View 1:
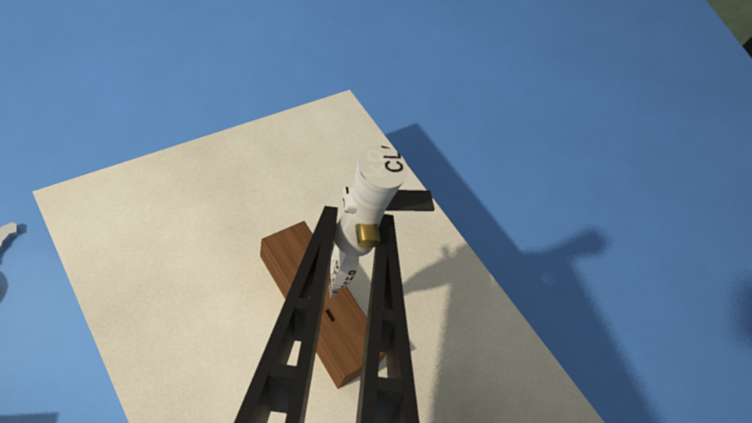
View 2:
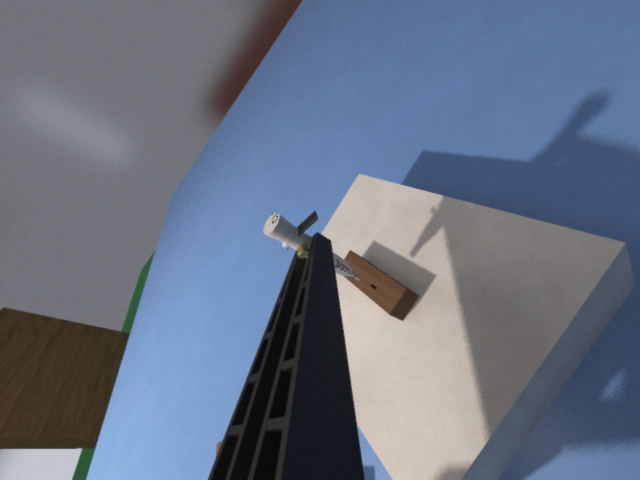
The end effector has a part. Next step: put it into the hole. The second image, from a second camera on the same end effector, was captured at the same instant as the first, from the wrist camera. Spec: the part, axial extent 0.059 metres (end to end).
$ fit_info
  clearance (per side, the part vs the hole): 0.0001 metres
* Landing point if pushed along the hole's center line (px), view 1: [326, 307]

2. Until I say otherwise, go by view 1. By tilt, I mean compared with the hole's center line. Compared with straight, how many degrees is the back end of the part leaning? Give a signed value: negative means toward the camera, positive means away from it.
+2°

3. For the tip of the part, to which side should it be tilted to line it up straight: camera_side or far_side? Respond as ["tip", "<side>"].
["tip", "far_side"]
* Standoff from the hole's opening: 10.5 mm

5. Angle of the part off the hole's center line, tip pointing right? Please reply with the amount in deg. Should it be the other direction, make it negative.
-1

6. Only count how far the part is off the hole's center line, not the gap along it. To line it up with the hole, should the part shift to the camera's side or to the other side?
the camera's side

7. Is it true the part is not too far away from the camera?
No
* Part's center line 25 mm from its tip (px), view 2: [327, 257]
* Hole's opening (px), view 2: [373, 286]
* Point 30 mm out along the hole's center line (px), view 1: [347, 271]
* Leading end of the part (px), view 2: [358, 277]

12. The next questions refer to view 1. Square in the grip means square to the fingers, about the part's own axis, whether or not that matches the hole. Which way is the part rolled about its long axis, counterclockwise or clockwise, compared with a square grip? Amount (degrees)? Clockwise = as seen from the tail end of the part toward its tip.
14 degrees counterclockwise
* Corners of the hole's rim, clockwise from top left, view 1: [325, 310], [329, 308], [336, 319], [332, 322]
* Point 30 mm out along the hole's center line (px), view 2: [336, 266]
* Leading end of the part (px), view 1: [331, 292]
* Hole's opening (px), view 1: [330, 315]
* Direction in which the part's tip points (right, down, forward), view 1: [-0.23, 0.56, 0.80]

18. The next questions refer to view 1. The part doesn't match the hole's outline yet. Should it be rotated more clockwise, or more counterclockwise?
It should be rotated more counterclockwise.
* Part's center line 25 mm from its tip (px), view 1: [349, 249]
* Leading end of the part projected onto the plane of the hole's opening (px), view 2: [370, 283]

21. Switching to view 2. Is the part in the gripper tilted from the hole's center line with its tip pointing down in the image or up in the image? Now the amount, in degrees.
3 degrees down
